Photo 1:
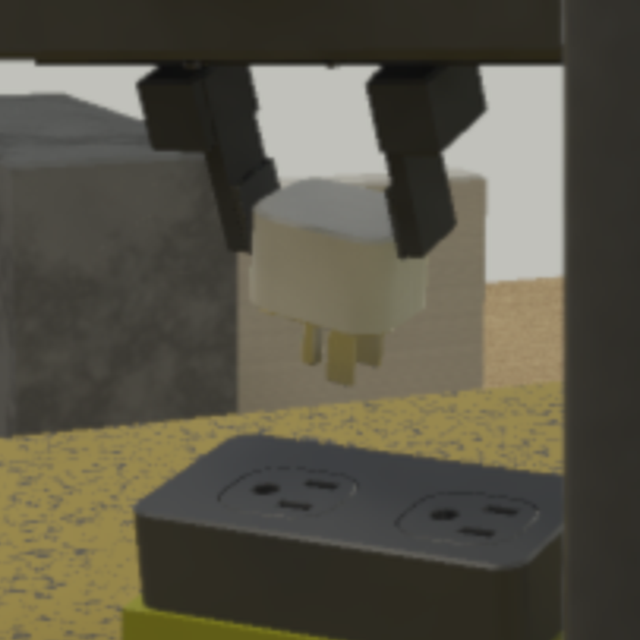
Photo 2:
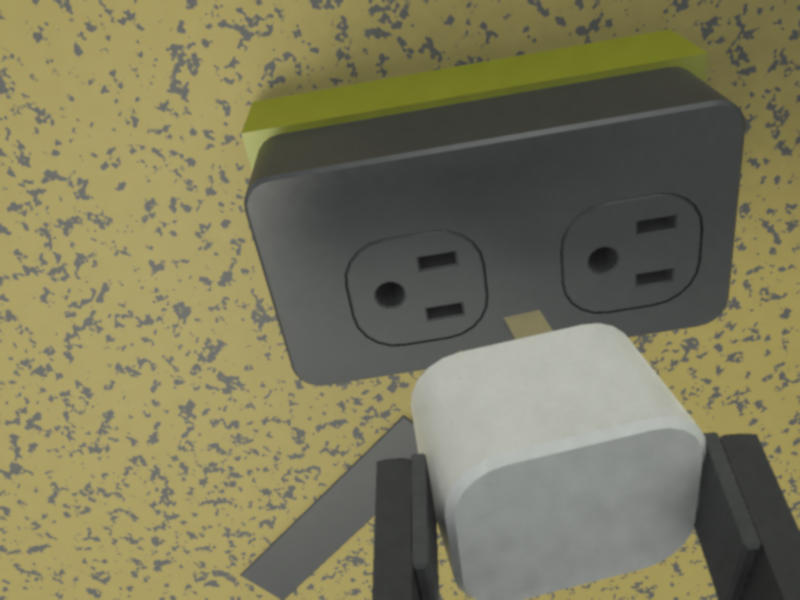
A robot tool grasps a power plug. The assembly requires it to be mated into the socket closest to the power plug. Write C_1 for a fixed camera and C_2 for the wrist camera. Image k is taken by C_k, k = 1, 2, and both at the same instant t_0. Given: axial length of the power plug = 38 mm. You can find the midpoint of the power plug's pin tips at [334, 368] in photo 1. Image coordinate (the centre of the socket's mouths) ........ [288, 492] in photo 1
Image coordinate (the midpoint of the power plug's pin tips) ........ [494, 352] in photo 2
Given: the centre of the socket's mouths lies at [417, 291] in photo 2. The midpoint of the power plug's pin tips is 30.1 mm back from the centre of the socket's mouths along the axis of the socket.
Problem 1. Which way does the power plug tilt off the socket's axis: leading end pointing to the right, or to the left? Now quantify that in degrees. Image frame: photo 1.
Left, 6°

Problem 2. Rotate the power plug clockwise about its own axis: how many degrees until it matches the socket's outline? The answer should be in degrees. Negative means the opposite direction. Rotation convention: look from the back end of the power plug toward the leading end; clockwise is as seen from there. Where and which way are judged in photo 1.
-2

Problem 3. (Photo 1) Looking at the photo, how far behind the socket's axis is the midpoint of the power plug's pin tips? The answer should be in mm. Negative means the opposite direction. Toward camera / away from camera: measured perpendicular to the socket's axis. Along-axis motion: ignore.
-3

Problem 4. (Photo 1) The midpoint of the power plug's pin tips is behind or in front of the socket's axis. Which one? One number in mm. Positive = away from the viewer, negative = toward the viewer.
-3

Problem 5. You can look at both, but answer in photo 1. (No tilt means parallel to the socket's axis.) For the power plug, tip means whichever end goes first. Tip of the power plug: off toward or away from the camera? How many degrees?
Away, 4°

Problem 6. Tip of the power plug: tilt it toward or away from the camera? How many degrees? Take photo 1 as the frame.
Toward, 4°
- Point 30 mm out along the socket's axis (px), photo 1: [279, 368]
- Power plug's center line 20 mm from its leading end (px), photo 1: [338, 285]
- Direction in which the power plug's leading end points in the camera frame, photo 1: [-0.09, 0.90, 0.42]
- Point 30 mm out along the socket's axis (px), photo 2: [429, 379]
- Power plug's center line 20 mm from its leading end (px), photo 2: [533, 428]
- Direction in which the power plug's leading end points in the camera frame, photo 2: [-0.19, -0.52, 0.83]
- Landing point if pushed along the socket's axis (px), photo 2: [471, 266]
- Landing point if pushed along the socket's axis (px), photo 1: [342, 492]
